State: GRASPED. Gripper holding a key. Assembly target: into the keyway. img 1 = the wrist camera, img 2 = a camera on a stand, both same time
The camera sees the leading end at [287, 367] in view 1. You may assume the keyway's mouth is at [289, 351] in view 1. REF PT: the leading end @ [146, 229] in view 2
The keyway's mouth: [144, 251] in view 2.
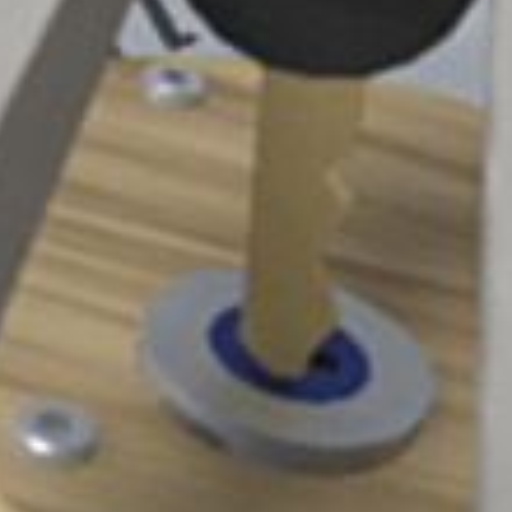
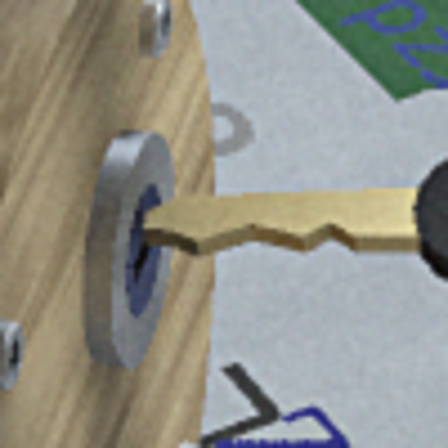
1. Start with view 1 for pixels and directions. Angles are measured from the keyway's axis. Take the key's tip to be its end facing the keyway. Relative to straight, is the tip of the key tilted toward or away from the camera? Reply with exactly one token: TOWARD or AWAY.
AWAY

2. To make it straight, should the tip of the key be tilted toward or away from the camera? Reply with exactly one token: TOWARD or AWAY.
TOWARD
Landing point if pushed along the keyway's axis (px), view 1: [286, 371]
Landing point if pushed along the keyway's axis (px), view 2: [142, 228]
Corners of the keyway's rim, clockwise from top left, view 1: [241, 329], [340, 356], [338, 374], [237, 347]

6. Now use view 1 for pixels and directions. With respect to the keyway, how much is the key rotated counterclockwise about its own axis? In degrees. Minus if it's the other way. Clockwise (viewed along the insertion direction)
0.0

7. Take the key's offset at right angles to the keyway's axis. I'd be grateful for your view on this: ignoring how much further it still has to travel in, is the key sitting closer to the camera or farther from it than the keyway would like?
closer
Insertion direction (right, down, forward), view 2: [-0.95, -0.13, 0.27]
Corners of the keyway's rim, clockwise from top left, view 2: [154, 215], [155, 236], [134, 286], [132, 265]
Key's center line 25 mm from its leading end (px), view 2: [387, 220]
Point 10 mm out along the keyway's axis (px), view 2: [237, 262]

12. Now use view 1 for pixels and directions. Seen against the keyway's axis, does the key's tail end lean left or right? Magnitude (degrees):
Left, 10.2 degrees

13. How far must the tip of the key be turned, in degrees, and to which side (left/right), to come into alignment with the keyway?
10.2 degrees, left
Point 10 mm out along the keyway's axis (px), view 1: [321, 253]
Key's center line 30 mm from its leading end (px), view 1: [317, 42]

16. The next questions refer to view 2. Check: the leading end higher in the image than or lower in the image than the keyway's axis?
Higher

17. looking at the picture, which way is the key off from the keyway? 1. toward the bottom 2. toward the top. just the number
2
